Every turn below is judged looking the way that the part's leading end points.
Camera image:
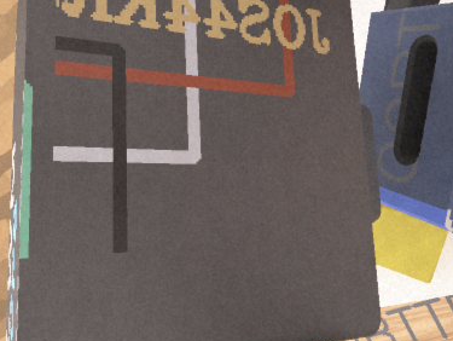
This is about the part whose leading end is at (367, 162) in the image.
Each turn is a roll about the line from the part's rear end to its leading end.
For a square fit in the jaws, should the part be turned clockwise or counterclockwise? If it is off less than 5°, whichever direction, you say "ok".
Clockwise
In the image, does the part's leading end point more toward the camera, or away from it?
Away
